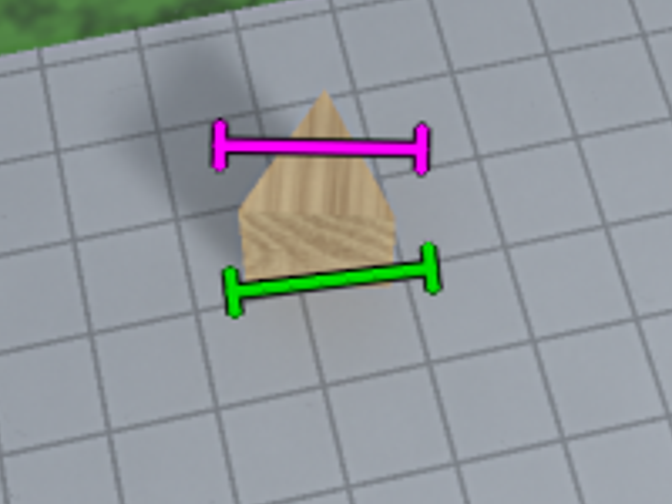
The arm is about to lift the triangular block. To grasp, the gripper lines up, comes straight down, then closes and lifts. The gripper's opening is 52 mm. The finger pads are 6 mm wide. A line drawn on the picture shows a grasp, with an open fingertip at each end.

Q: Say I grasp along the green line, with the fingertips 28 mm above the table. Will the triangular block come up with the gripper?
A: No.
